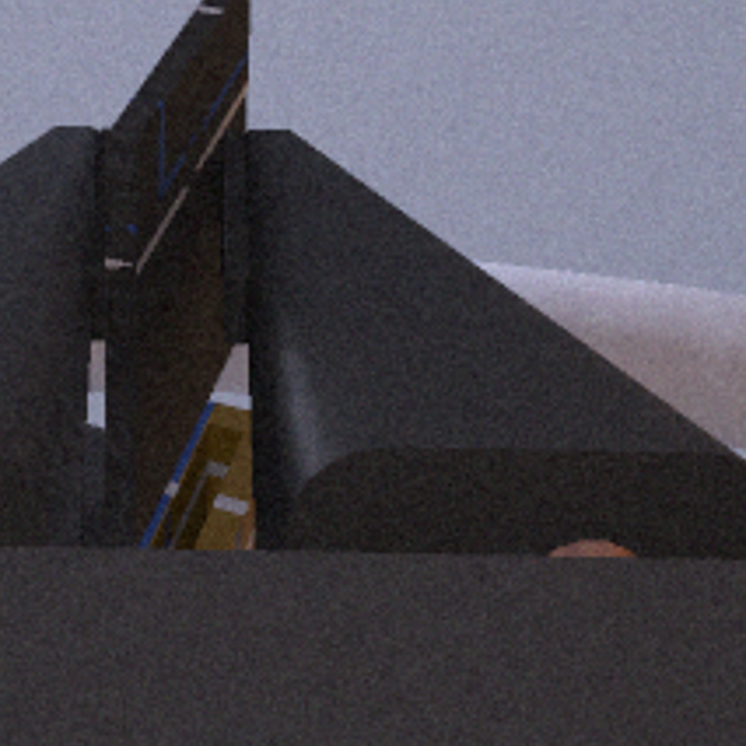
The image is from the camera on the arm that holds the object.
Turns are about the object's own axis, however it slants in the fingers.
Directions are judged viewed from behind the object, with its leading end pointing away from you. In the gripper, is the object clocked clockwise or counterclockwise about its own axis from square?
Clockwise

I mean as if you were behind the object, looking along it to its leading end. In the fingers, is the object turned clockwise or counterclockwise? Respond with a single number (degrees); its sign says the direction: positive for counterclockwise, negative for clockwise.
-19

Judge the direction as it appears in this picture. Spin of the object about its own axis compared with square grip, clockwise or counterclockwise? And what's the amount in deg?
Clockwise, 19 deg
